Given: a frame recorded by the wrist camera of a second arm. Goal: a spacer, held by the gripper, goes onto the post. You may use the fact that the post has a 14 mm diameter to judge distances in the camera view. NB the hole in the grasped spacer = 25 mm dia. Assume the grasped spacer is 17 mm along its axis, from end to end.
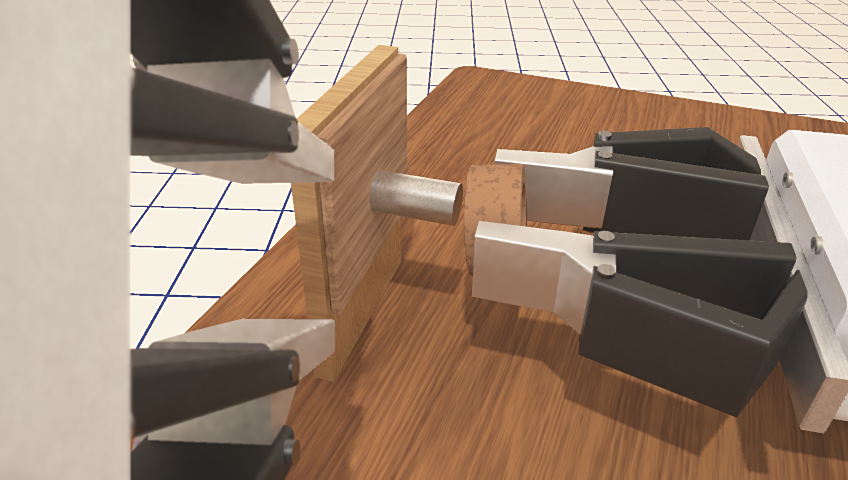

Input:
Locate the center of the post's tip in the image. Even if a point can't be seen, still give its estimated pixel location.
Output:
[457, 204]

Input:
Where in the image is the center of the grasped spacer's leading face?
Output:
[471, 220]

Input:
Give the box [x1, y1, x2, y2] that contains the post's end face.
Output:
[452, 183, 463, 225]

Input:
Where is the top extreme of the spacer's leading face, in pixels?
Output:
[471, 165]

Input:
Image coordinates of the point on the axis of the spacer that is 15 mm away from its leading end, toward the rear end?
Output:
[517, 220]

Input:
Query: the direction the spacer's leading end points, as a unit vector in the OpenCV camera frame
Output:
[-0.98, 0.00, 0.21]

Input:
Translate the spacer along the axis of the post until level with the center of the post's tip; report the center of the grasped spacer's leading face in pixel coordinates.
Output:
[457, 218]

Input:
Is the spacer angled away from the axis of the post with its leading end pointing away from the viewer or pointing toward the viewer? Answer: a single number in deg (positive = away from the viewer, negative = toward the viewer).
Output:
-2

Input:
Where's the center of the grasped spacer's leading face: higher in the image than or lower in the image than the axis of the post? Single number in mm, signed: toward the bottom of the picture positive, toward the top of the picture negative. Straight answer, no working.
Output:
+4

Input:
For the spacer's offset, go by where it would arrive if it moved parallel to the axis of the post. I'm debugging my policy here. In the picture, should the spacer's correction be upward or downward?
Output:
Upward

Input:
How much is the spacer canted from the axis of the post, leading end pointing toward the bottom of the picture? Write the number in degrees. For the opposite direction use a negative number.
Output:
+10

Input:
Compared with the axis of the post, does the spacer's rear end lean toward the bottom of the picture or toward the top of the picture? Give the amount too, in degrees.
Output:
Up, 10°
